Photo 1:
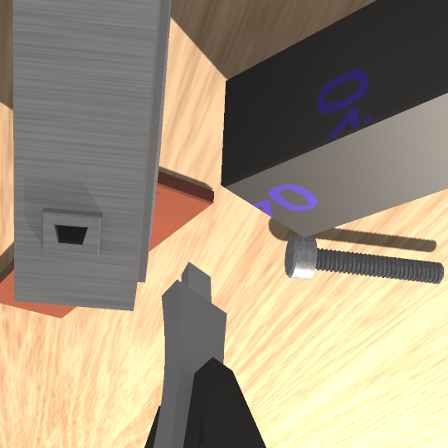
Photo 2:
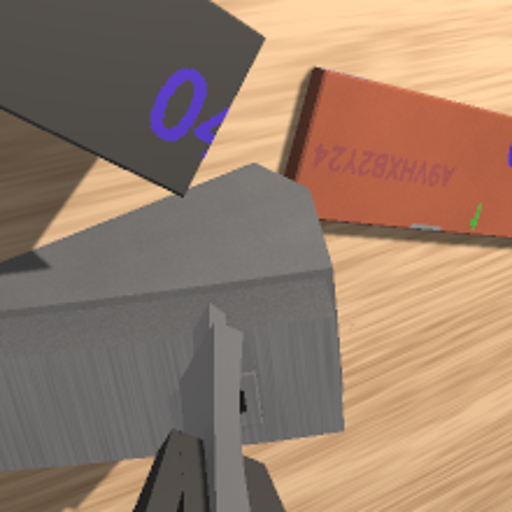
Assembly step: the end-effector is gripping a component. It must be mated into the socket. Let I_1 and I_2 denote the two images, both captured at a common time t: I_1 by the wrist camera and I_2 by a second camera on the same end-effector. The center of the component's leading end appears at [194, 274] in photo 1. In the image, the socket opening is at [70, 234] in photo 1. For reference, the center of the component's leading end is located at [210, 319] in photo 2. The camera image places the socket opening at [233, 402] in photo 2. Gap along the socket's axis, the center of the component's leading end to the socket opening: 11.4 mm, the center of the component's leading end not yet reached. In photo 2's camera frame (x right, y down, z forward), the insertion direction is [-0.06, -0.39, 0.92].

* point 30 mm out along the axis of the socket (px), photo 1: [40, 329]
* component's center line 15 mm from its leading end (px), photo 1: [194, 321]
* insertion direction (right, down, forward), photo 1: [-0.02, -0.42, 0.91]
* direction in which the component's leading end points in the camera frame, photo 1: [-0.03, -0.39, 0.92]
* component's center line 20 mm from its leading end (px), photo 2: [210, 400]
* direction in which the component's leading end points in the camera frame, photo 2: [-0.03, -0.39, 0.92]
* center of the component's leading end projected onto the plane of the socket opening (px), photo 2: [208, 280]
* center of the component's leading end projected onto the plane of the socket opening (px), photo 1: [195, 242]

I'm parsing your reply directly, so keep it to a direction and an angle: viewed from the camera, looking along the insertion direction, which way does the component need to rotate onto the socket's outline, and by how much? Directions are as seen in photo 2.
counterclockwise 34°

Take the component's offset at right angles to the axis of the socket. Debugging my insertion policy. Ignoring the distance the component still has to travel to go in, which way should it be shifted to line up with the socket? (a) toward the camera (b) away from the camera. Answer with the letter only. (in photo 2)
b

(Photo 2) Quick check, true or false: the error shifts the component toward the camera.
True

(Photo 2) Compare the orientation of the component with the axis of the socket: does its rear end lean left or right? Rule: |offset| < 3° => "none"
none

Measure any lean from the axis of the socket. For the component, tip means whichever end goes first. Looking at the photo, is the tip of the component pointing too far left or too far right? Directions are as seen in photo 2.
It's pointing too far right.

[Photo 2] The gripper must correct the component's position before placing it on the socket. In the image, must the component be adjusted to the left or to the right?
To the right

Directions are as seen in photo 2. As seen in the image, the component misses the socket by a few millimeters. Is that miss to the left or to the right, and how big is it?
To the left, 2.6 mm
